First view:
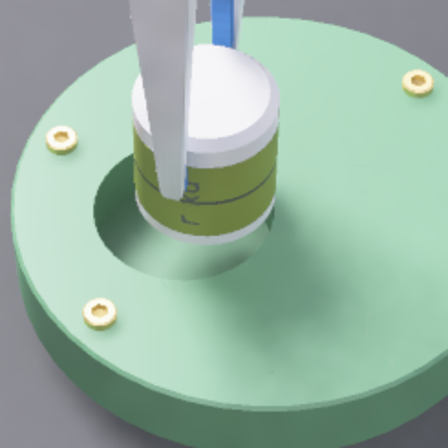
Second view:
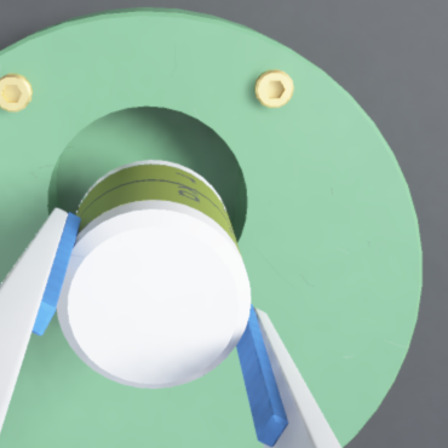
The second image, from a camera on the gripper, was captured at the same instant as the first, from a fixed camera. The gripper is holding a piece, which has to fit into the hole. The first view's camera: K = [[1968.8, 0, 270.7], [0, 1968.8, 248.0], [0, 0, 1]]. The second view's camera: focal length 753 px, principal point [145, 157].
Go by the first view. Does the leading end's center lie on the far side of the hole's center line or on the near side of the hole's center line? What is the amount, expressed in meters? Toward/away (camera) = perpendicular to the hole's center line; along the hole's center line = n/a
Far side, 0.0016 m
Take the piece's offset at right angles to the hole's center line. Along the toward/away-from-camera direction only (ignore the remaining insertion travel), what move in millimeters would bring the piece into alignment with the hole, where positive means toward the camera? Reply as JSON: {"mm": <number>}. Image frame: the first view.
{"mm": 1.6}
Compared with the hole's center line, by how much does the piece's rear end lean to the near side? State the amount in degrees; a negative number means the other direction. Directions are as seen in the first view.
-1
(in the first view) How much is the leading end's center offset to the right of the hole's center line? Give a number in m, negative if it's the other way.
0.0046
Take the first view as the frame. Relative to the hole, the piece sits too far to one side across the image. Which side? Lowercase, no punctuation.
right
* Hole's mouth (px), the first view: [183, 208]
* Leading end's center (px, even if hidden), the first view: [205, 196]
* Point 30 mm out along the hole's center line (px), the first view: [181, 112]
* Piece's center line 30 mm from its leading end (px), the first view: [206, 98]
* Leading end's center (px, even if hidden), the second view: [151, 232]
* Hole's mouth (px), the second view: [147, 204]
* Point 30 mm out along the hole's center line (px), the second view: [146, 264]
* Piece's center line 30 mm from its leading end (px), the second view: [153, 301]
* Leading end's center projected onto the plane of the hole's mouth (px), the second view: [151, 228]
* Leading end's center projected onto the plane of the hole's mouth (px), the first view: [205, 202]
